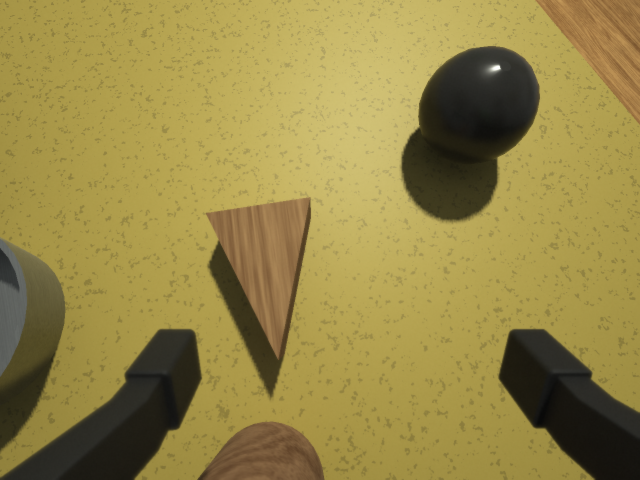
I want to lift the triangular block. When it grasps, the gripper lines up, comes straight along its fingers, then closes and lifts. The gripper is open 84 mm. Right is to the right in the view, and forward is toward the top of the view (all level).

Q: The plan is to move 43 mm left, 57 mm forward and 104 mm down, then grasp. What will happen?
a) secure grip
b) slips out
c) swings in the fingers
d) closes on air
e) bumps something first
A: a

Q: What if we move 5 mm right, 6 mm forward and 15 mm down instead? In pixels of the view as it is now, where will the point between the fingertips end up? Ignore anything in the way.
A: (363, 331)

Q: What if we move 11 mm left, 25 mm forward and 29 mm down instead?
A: (314, 279)

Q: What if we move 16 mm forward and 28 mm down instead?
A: (342, 304)

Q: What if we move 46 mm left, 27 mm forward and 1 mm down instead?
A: (195, 260)

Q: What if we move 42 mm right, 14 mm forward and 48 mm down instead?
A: (436, 311)

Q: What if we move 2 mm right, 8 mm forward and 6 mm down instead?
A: (354, 324)

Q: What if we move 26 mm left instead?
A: (257, 355)

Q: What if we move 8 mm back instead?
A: (352, 385)
